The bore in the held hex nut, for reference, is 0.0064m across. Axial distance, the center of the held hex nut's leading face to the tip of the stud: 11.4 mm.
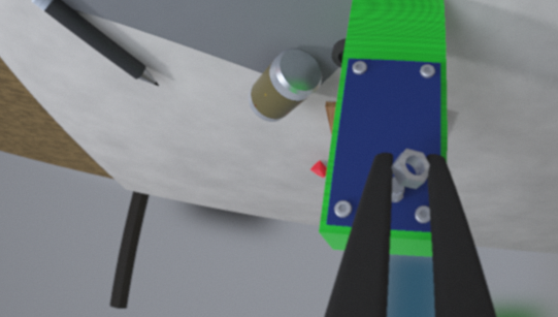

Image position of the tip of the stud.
[395, 184]
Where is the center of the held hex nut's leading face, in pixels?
[406, 172]
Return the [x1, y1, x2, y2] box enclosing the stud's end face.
[386, 176, 404, 193]
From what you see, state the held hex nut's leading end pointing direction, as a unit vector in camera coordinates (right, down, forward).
[-0.38, 0.44, 0.82]
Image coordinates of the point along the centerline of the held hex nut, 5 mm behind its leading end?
[415, 165]
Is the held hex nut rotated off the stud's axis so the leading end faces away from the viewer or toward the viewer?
toward
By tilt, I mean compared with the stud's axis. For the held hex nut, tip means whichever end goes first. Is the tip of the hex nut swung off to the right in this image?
No.
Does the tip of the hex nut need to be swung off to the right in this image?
Yes.
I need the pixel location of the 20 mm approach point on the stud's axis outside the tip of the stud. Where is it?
[396, 161]
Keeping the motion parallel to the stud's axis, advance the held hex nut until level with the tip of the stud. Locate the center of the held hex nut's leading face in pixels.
[405, 185]
